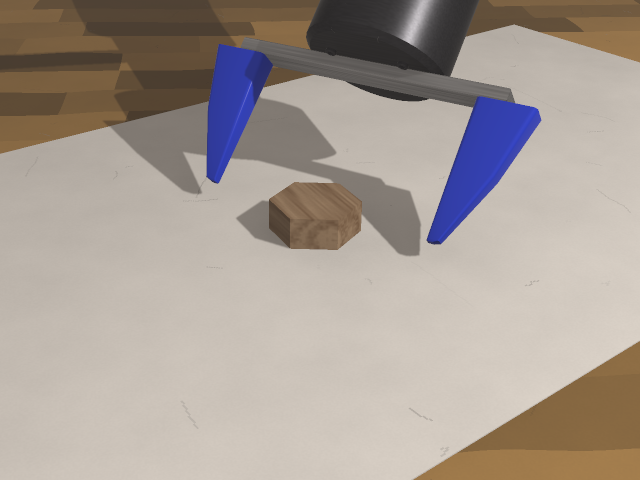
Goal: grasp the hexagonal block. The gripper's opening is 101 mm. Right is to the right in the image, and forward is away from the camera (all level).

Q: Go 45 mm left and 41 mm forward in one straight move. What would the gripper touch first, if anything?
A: The hexagonal block
